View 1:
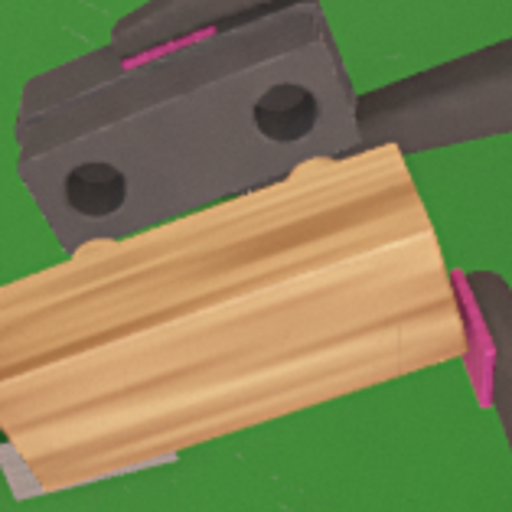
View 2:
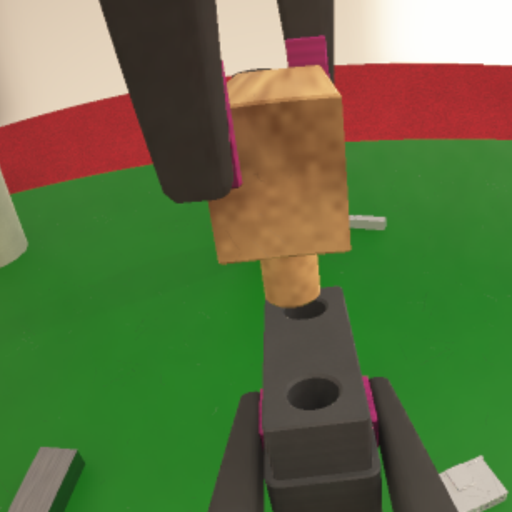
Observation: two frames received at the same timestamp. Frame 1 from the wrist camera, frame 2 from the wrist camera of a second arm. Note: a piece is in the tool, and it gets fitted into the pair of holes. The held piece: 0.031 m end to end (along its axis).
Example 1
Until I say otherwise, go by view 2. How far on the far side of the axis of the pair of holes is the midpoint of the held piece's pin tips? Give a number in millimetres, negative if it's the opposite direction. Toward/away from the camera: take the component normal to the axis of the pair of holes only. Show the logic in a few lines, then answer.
View 2: leading end at (292, 257), pair of holes at (308, 344)
View 1: leading end at (209, 224), pair of holes at (189, 153)
Let g be the gap along the axis, d the offset away from view 2's camera, and s the offset to the right in view 2
s ≈ -0.8 mm
In view 2 it looks 15.5 mm out along the axis: 0.84 g + 0.54 d = 15.5
In view 1 it looks 1.6 mm across the axis (right is positive): -0.94 d - 0.34 s = 1.6
Solving: g = 19.4 mm, d = -1.4 mm
So: -1.4

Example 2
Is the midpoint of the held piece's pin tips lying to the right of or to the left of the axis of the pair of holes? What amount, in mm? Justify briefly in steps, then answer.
Leading end at (292, 257), pair of holes at (308, 344)
Gap along the axis ≈ 19.3 mm
Pushed straight in, it lands at (304, 349)
Its miss has a component of 4.1 px left
Scale that way ≈ 5.19 px/mm
Offset = 4.1 / 5.19 = 0.8 mm
So: left, 0.8 mm

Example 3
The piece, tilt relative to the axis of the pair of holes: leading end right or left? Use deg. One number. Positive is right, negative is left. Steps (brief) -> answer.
Leading end at (292, 257)
30 mm back along its center line: (274, 85)
If it were straight, that would be at (270, 85)
The difference has a component of 3.7 px right
At about 6.57 px/mm, that's 3.7 / 6.57 = 0.6 mm
Its tail end leans asin(0.6 / 30) = 1° that way, so its leading end points left
So: -1

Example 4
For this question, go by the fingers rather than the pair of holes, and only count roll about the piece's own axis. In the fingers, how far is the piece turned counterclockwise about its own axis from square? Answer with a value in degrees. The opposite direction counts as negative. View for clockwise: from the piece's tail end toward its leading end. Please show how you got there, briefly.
Across its leading end, its midline runs from (269, 259) to (315, 255)
Square in the fingers, that would run from (270, 257) to (315, 257)
So it's rolled about 15° counterclockwise
So: 15

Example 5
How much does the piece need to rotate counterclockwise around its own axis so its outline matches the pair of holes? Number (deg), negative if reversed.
1
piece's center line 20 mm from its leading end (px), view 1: (218, 314)
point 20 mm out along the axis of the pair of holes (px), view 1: (196, 226)
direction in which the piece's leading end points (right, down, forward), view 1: [-0.07, -0.61, 0.79]
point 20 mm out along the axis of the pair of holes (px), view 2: (296, 249)
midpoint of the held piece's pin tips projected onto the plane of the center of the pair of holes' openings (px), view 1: (201, 154)

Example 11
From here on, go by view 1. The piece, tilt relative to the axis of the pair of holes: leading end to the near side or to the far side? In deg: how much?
far side, 1°
